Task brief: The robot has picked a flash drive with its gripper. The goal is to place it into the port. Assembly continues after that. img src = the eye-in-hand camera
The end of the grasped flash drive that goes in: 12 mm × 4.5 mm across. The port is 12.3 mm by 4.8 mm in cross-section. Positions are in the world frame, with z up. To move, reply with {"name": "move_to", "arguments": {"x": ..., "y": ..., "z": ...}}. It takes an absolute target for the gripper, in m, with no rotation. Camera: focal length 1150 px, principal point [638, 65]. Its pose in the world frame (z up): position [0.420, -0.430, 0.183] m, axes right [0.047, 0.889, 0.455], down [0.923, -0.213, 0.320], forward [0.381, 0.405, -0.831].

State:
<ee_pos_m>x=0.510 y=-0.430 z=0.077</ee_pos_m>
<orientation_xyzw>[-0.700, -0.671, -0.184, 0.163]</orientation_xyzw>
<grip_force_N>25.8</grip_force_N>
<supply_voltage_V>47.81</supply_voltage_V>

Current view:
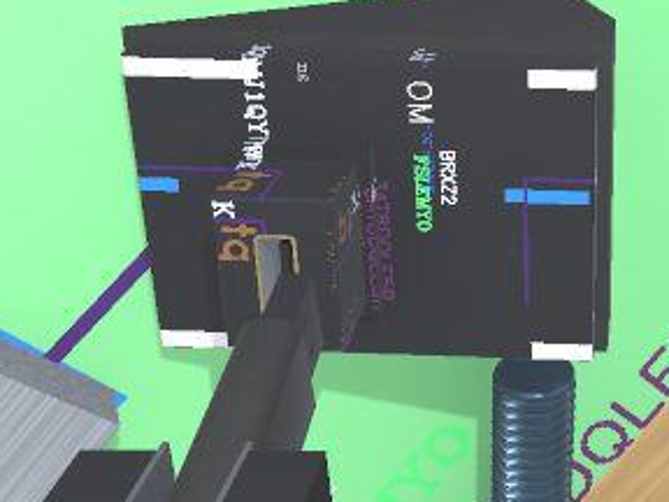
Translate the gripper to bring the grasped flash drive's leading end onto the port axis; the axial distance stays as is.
{"name": "move_to", "arguments": {"x": 0.510, "y": -0.435, "z": 0.074}}
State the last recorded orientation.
[-0.700, -0.671, -0.184, 0.163]
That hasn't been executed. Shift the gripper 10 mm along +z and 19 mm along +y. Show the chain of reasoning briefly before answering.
Now at x=0.510 y=-0.430 z=0.077
Move by x=0.000 y=0.019 z=0.010
x: 0.510 + 0.000 = 0.510
y: -0.430 + 0.019 = -0.411
z: 0.077 + 0.010 = 0.087
Final answer: {"name": "move_to", "arguments": {"x": 0.510, "y": -0.411, "z": 0.087}}
